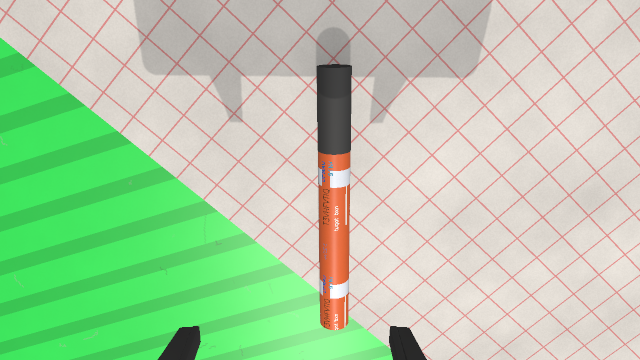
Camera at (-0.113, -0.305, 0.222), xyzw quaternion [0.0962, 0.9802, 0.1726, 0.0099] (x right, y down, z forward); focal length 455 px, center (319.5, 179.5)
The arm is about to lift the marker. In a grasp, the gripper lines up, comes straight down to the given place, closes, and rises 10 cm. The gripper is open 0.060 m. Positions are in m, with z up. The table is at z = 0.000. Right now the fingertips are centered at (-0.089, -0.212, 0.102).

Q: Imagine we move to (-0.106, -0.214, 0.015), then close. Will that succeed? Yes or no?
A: No
